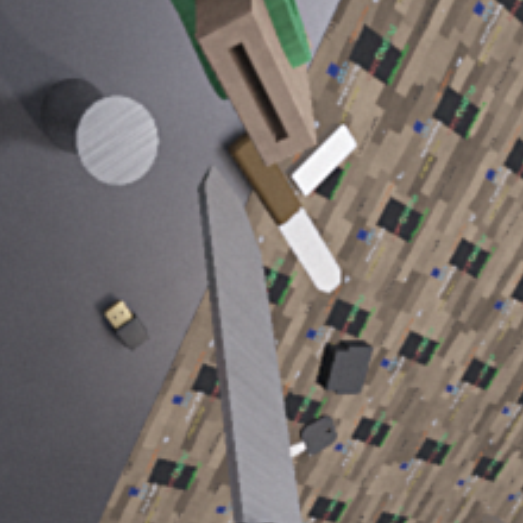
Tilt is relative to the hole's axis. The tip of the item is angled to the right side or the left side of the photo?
It is angled to the left side.
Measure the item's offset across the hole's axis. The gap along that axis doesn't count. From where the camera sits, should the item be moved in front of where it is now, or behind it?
in front
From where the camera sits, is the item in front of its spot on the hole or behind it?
behind
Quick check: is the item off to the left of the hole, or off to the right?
It's off to the left.
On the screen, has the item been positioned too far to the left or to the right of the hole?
It has been positioned too far to the left.
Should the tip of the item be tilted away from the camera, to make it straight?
Yes
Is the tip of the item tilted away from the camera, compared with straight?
No
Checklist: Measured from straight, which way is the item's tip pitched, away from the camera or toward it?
The tip is pitched 10° toward the camera.
